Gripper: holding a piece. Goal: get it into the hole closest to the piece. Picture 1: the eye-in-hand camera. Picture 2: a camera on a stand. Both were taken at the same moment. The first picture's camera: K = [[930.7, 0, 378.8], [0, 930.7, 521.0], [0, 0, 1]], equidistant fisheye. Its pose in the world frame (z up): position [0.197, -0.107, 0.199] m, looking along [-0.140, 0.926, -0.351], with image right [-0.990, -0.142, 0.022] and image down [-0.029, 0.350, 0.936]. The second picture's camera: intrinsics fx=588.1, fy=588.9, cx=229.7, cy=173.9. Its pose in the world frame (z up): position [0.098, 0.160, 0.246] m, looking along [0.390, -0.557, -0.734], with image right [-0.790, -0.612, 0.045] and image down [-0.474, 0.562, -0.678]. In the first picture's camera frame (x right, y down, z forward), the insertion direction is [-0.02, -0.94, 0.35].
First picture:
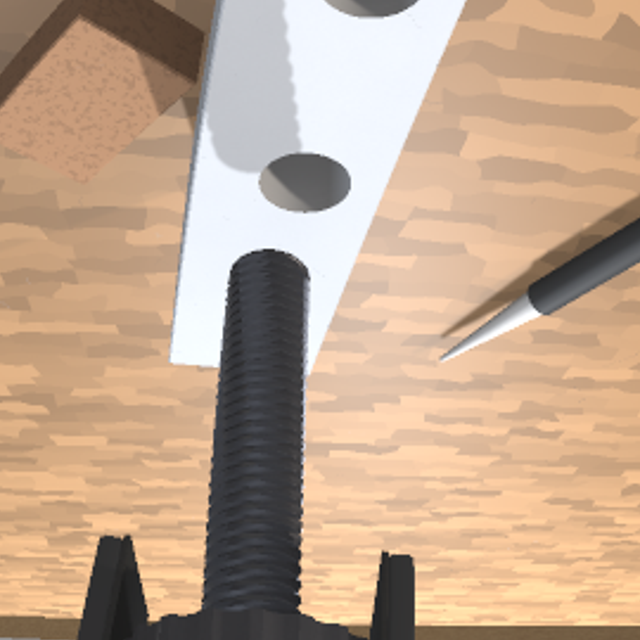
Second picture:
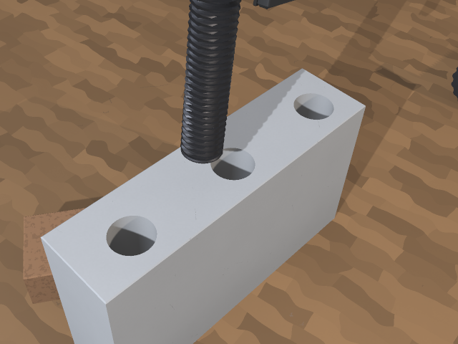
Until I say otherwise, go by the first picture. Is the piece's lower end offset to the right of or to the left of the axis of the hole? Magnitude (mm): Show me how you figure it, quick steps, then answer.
Tip at x=269, y=275, hole at x=305, y=183
Gap along the axis ≈ 13.0 mm
Pushed straight in, it lands at x=272, y=223
Its miss has a component of 31.3 px to the left
Scale that way ≈ 5.13 px/mm
Offset = 31.3 / 5.13 = 6.1 mm
Final answer: left, 6.1 mm

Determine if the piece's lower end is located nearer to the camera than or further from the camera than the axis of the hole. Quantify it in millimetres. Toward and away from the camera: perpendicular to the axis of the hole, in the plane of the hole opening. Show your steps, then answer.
The first picture: tip at x=269, y=275, hole at x=305, y=183
The second picture: tip at x=201, y=150, hole at x=232, y=163
Let g be the gap along the axis, d the offset away from the first picture's camera, and s the offset to the right in the first picture
s ≈ -6.1 mm
In the first picture it looks 17.9 mm out along the axis: 0.75 g + 0.66 d + 0.01 s = 17.9
In the second picture it looks 3.8 mm out along the axis: 0.69 g - 0.61 d - 0.39 s = 3.8
Solving: g = 13.0 mm, d = 12.4 mm
Final answer: further, 12.4 mm

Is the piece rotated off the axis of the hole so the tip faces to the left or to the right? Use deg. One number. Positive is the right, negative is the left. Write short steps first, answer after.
Tip at x=269, y=275
50 mm back along its center line: x=255, y=501
If it were straight, that would be at x=260, y=517
The difference has a component of 4.6 px to the left
At about 5.99 px/mm, that's 4.6 / 5.99 = 0.8 mm
Its rear end leans asin(0.8 / 50) = 1° that way, so its tip points to the right
Final answer: 1

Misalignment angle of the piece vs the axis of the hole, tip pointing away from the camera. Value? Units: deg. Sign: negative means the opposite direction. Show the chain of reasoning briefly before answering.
If it were straight, the piece would be seen about 54° from end-on
It's seen about 47° from end-on
Its rear end leans 54 - 47 = 7° nearer to the camera, so its tip points further from the camera
Final answer: 7

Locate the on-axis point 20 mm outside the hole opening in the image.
x=302, y=267

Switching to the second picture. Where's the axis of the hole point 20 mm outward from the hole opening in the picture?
x=235, y=125

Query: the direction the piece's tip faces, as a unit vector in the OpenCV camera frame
[-0.10, 0.75, 0.65]

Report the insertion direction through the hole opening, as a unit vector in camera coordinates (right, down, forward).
[-0.04, 0.68, 0.73]

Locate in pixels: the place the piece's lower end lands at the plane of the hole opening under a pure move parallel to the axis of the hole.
x=201, y=174
